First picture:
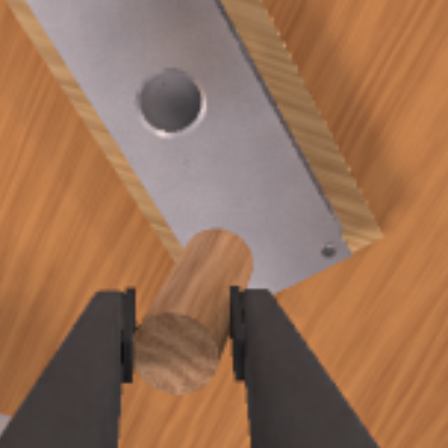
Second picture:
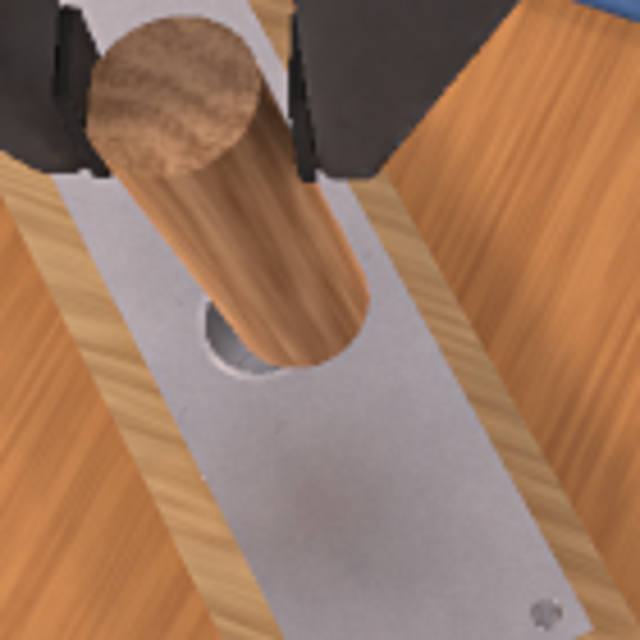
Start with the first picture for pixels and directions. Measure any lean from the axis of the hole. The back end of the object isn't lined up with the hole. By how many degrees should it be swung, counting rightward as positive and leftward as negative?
+11°
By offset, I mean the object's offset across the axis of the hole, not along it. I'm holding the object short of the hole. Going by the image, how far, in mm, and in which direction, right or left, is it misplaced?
10.5 mm, right
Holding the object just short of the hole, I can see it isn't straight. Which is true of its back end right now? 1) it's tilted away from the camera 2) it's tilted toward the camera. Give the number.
2
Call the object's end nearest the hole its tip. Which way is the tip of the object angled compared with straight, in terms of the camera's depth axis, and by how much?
Away from the camera, 8°
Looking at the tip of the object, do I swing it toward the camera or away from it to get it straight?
Toward
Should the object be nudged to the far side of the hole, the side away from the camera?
No
